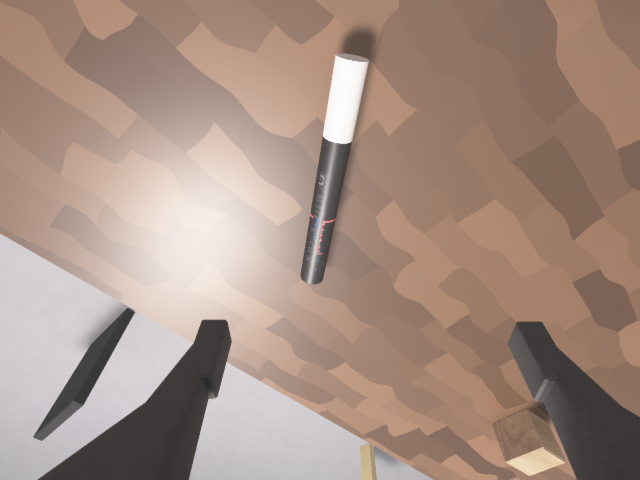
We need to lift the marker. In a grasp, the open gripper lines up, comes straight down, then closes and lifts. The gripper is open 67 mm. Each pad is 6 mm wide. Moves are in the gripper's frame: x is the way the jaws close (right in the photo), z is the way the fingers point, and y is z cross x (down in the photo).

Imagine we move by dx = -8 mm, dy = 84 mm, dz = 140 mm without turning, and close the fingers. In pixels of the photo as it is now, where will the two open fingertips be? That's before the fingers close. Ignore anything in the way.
(280, 253) and (381, 254)

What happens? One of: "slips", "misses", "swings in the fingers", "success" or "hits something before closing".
success
